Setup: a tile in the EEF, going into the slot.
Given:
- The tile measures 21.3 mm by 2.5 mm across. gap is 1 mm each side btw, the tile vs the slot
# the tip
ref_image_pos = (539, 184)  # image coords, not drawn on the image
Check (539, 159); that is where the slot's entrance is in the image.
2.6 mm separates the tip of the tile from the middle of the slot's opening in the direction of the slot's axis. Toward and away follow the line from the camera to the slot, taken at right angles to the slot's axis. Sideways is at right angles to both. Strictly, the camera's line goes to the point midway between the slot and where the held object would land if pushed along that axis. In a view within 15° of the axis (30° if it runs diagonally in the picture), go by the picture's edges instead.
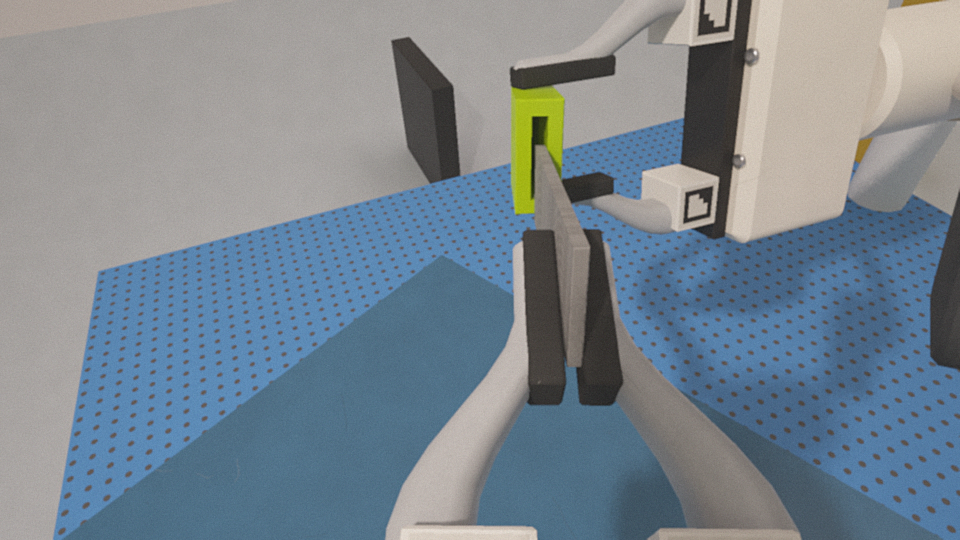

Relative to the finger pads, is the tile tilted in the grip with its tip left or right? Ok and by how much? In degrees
Left, 1°
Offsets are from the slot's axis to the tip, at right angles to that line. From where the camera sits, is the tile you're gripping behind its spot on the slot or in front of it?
Behind
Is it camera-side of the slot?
No.
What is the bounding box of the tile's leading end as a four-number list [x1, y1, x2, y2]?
[534, 145, 544, 220]
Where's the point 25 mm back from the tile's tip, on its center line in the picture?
(548, 213)
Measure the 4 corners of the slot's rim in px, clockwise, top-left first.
(531, 116), (548, 115), (545, 199), (530, 200)
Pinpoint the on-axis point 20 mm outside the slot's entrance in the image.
(545, 178)
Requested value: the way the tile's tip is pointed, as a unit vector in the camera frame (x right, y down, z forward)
[0.02, -0.43, 0.90]
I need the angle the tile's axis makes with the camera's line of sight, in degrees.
17°
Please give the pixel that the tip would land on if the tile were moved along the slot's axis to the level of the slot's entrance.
(538, 181)
